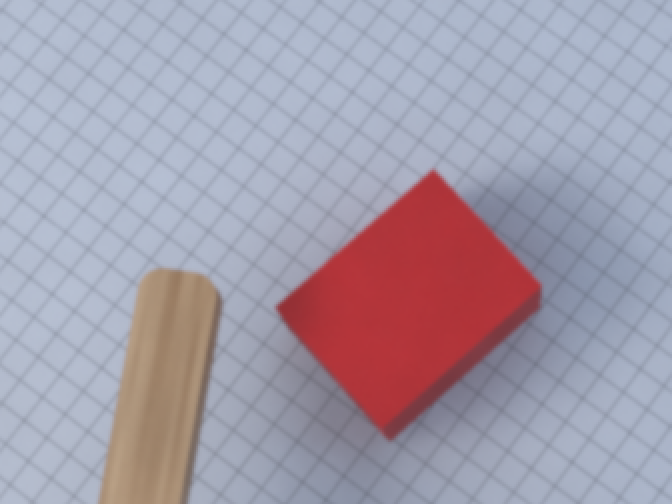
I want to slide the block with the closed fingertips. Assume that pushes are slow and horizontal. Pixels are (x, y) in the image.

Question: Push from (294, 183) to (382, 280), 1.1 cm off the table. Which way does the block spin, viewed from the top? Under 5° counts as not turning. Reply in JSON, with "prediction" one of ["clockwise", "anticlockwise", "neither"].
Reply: {"prediction": "neither"}
